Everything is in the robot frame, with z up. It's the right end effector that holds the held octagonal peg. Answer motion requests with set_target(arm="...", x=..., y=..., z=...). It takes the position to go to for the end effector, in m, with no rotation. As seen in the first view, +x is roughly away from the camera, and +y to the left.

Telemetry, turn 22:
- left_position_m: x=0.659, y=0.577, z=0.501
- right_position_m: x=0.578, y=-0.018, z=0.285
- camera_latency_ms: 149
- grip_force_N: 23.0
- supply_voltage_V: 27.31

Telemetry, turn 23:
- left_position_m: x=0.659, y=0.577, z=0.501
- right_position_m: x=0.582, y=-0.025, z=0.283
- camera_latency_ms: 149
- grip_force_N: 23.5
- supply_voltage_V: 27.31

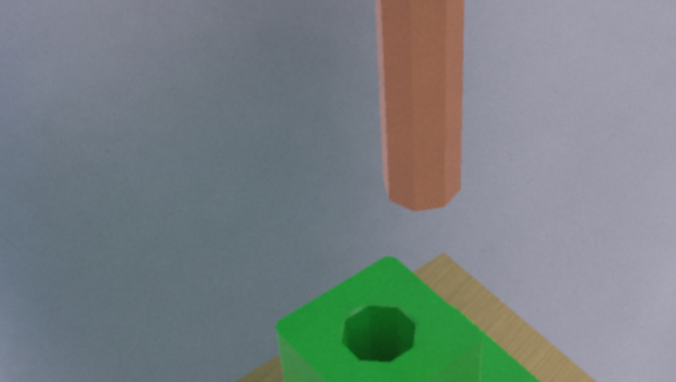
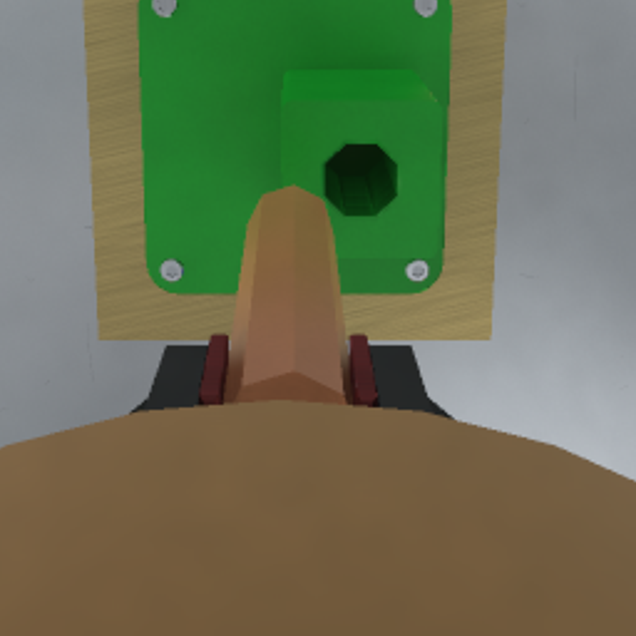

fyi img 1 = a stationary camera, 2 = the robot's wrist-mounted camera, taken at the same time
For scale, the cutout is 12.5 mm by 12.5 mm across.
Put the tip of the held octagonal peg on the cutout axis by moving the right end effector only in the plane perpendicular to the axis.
set_target(arm="right", x=0.573, y=-0.017, z=0.283)
